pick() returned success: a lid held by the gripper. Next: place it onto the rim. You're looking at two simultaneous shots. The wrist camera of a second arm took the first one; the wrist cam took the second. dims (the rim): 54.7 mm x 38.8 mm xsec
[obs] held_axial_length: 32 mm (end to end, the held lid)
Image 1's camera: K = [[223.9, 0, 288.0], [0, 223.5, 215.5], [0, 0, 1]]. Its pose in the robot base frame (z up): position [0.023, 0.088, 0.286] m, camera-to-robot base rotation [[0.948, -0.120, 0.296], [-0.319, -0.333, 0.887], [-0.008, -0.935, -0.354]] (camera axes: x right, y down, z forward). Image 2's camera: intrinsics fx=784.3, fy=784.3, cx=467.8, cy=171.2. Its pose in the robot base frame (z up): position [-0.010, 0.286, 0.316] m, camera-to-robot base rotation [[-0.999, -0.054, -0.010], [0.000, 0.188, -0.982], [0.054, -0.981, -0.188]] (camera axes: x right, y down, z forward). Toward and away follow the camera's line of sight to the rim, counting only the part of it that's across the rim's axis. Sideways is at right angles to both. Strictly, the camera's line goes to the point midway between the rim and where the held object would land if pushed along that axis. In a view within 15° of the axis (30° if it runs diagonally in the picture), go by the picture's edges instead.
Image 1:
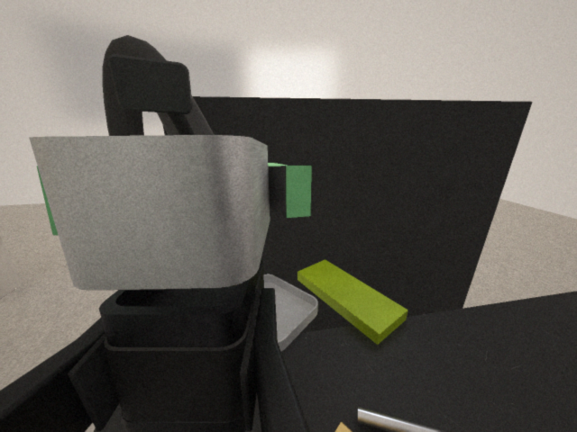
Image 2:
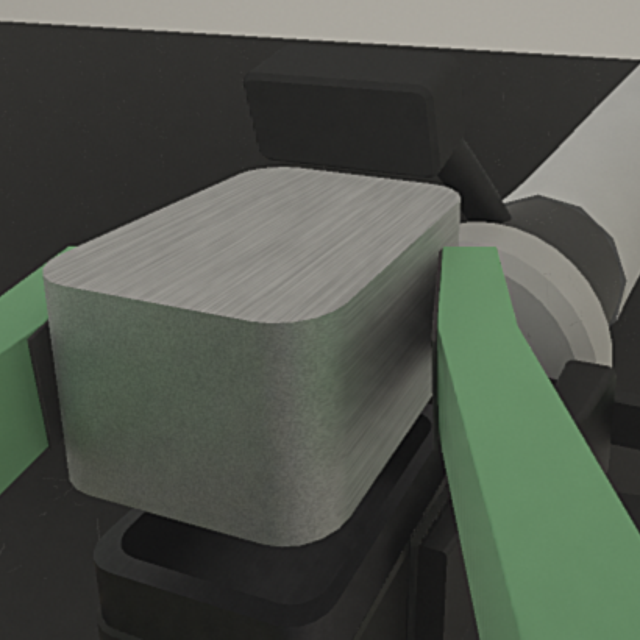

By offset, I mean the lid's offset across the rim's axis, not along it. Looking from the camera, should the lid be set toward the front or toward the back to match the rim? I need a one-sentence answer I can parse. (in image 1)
It should be set toward the back.
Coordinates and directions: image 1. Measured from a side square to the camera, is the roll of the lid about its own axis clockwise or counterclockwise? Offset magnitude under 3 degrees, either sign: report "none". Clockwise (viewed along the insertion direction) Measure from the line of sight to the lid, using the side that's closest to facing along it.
clockwise
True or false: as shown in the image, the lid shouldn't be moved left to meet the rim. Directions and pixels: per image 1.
False
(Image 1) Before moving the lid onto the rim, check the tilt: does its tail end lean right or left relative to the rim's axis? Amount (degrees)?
left, 1 degree
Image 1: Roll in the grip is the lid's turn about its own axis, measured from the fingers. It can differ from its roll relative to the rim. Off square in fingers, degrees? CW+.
+18°
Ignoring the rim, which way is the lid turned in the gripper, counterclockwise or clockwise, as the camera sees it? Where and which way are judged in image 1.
It's turned clockwise in the gripper.
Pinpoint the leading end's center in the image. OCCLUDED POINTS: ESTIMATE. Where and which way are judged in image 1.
(202, 239)
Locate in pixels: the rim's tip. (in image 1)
(202, 264)
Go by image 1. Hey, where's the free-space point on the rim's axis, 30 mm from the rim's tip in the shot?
(193, 184)
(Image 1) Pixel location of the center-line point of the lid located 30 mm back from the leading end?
(191, 149)
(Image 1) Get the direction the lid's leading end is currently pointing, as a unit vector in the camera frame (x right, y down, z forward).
[0.01, 0.96, 0.26]
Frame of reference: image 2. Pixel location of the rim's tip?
(293, 474)
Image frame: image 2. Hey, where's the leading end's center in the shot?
(288, 402)
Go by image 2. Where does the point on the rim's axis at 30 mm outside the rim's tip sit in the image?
(284, 311)
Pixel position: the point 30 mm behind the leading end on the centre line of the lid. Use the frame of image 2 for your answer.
(281, 235)
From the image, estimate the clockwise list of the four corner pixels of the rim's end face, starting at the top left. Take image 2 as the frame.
(74, 561), (280, 373), (457, 409), (314, 638)
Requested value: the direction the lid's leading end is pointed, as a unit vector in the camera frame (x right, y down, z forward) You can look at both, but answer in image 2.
[-0.03, 0.96, 0.28]
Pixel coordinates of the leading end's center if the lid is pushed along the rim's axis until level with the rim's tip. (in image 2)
(291, 459)
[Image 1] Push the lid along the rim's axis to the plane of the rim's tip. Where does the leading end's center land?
(205, 268)
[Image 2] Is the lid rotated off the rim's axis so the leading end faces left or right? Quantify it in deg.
left, 1 degree
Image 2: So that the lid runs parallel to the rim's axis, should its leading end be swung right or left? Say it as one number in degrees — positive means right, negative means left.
+1
